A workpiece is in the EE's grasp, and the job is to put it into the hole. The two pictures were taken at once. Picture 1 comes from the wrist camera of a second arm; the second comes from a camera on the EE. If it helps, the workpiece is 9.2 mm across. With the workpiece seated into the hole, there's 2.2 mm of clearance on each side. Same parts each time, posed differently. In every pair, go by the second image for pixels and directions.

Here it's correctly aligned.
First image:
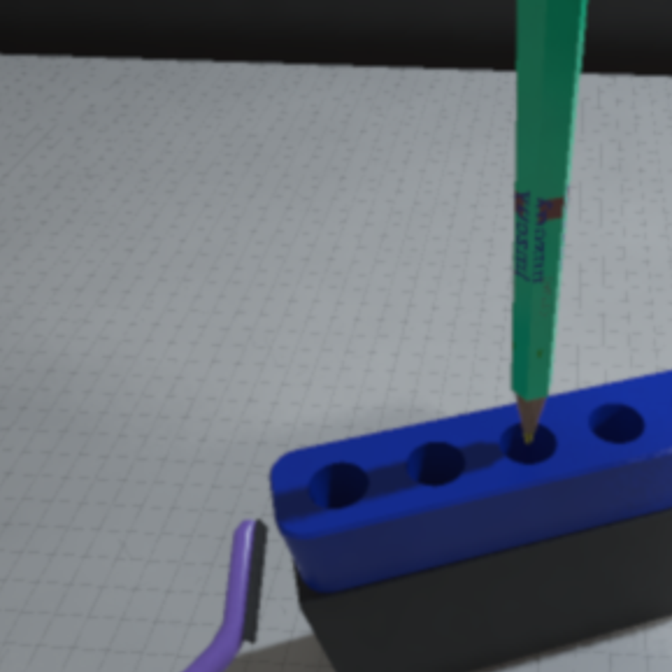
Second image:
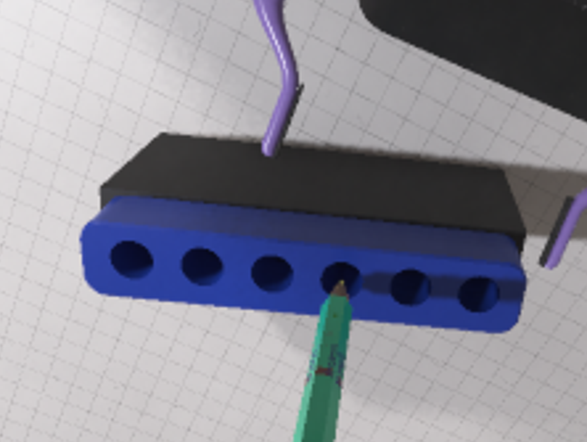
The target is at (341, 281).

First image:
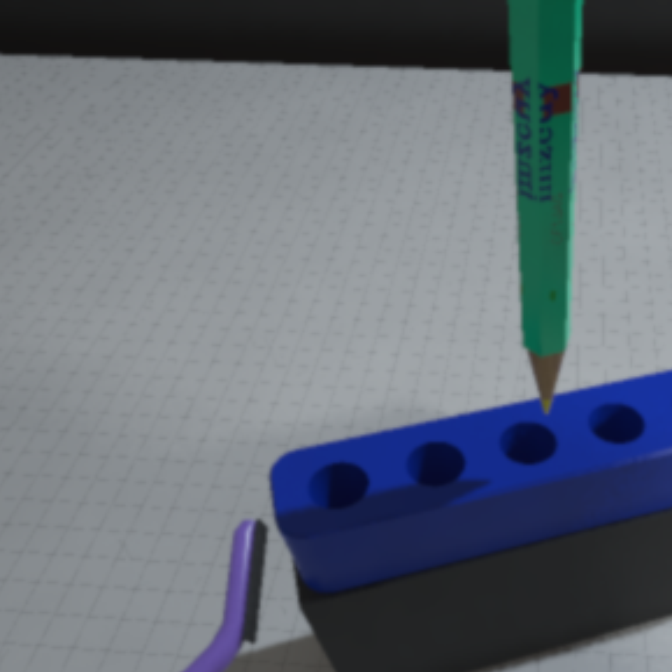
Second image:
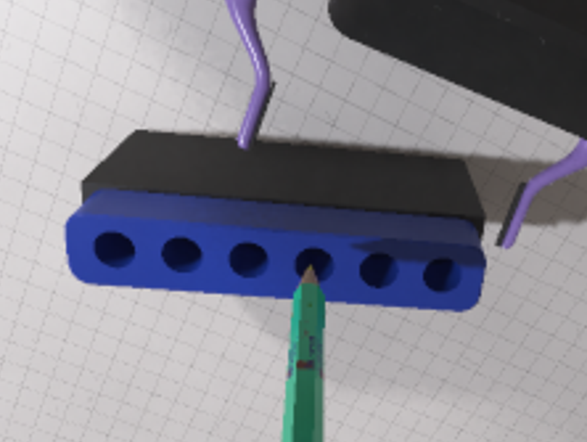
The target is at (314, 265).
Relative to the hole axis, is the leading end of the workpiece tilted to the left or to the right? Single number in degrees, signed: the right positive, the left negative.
-3

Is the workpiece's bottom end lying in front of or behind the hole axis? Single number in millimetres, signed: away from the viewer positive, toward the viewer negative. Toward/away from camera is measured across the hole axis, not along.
-7.9

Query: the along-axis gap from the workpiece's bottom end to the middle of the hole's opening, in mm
16.9 mm

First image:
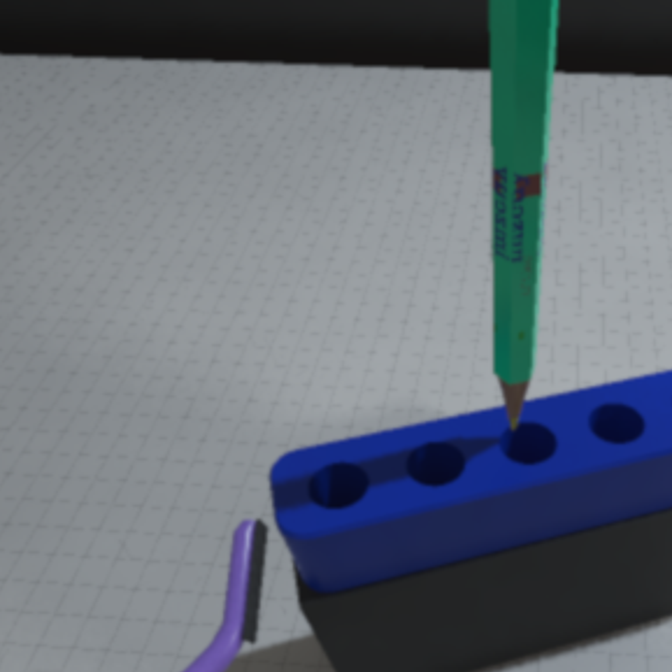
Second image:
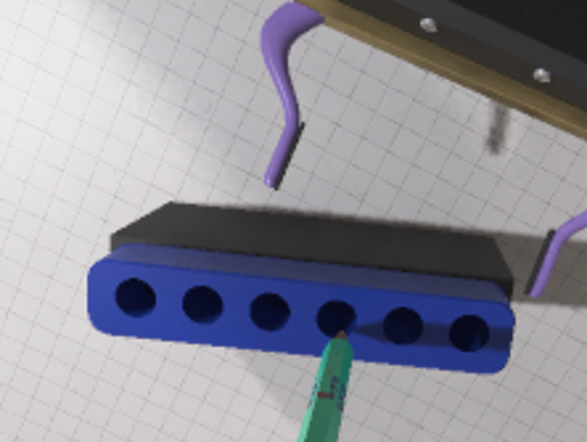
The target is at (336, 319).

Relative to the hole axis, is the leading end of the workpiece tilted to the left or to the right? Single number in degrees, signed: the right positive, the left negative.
0

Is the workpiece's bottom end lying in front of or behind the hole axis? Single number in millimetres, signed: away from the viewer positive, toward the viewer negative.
2.6

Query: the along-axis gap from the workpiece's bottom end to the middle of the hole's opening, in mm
2.6 mm

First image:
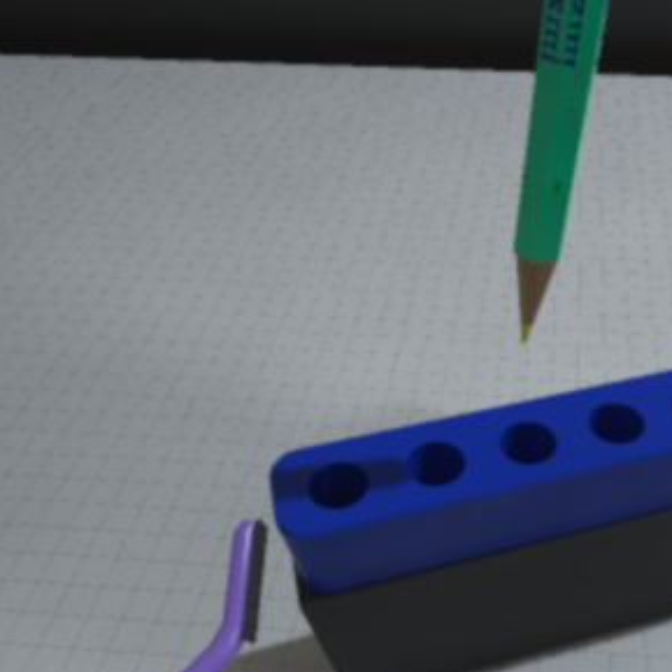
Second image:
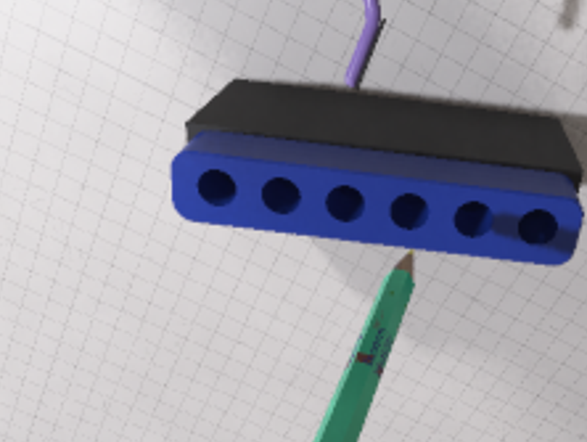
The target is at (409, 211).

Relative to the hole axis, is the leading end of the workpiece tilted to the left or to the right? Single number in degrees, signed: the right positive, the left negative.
9

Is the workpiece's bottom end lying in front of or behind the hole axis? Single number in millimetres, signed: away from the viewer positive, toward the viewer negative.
-0.3

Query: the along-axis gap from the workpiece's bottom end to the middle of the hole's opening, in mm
28.8 mm

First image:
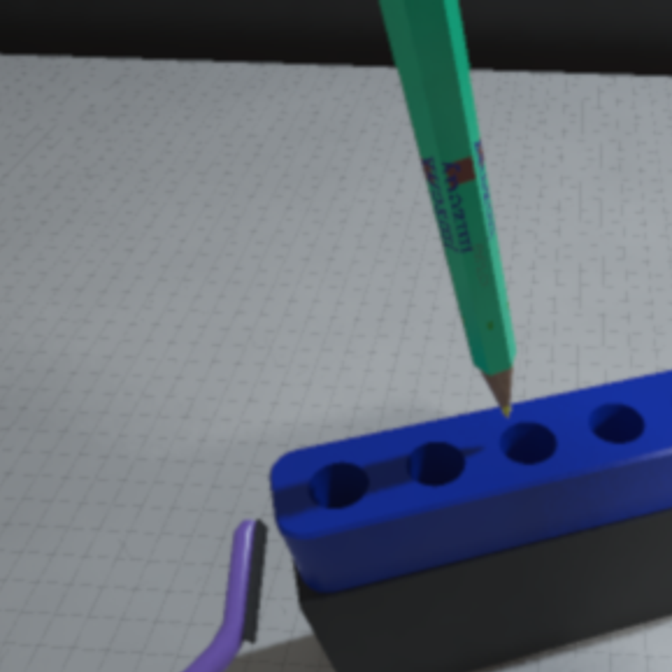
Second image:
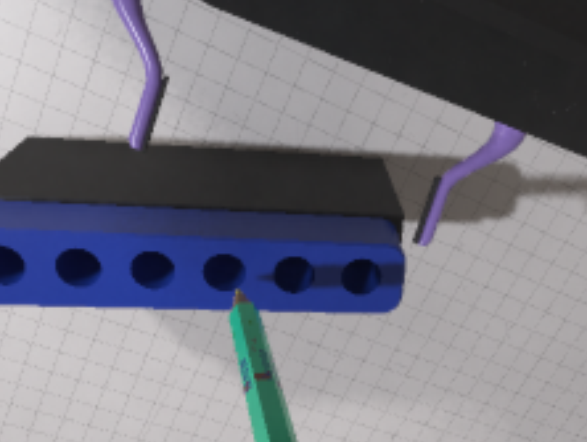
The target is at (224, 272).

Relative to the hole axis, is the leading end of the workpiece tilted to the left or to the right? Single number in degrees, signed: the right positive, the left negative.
-9

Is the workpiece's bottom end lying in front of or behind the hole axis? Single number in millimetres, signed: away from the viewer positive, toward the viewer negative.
1.1

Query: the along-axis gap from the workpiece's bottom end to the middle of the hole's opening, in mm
8.1 mm
